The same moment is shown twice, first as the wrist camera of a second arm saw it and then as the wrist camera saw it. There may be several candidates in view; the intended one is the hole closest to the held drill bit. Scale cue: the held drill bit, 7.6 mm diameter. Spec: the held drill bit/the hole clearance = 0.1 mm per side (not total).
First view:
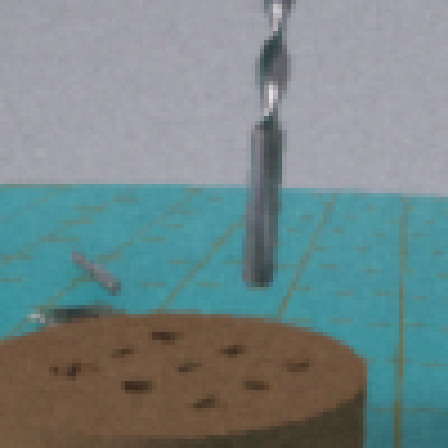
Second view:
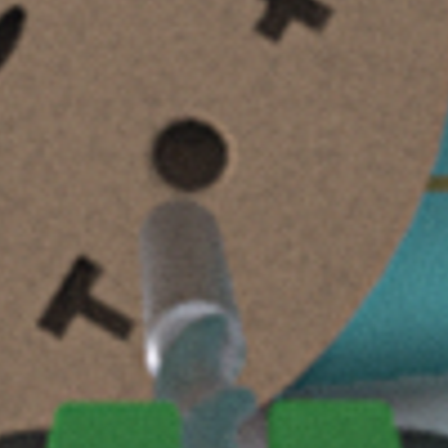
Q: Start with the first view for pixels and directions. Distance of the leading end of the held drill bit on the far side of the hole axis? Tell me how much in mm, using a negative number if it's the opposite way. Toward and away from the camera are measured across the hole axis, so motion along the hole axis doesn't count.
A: -1.3

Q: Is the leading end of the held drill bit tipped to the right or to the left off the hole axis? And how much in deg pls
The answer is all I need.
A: 3° left

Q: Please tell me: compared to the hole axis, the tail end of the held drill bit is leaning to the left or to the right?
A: right

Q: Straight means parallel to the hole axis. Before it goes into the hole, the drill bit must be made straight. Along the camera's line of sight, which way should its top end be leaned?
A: Toward the camera

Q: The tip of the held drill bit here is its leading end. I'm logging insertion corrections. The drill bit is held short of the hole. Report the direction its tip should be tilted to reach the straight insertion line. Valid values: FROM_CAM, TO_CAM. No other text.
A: FROM_CAM
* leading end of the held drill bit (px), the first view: (258, 283)
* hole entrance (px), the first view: (260, 384)
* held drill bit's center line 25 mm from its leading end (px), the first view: (265, 179)
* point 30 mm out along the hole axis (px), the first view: (262, 266)
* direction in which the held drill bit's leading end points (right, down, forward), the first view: [-0.08, 0.93, 0.35]
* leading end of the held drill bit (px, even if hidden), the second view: (179, 237)
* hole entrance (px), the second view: (190, 156)
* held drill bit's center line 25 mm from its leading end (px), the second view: (190, 309)
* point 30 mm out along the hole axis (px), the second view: (189, 234)
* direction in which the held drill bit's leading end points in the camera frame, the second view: [-0.05, -0.14, 0.99]
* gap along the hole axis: 26.2 mm
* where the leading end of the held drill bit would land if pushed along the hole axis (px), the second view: (181, 169)
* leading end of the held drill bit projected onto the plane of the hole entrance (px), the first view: (256, 386)

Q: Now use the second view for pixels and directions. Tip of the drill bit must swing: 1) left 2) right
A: 2

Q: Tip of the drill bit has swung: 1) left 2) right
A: 1

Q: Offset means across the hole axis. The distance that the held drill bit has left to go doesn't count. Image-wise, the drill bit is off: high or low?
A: Low

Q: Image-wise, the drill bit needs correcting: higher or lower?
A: Higher
